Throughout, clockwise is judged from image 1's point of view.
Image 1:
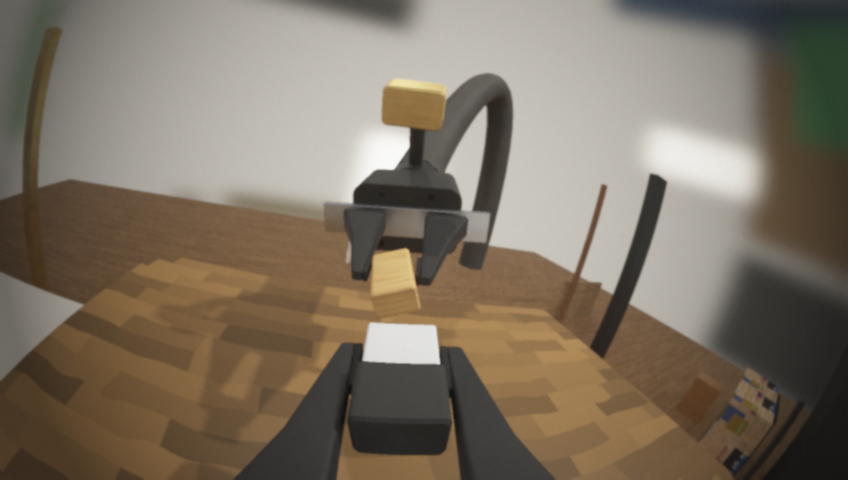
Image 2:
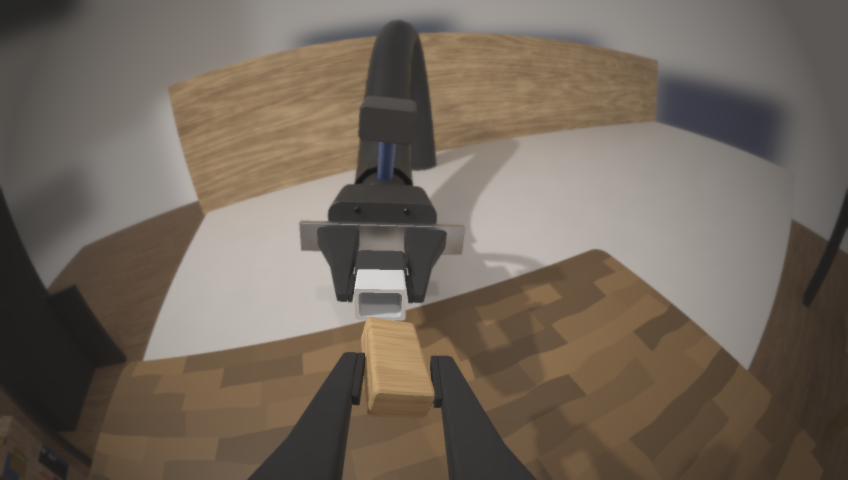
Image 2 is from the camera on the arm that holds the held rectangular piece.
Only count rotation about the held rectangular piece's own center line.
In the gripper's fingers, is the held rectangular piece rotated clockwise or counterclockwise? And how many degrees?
Counterclockwise, 14 degrees
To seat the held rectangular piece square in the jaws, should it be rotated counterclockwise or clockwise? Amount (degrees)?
Clockwise, 14 degrees
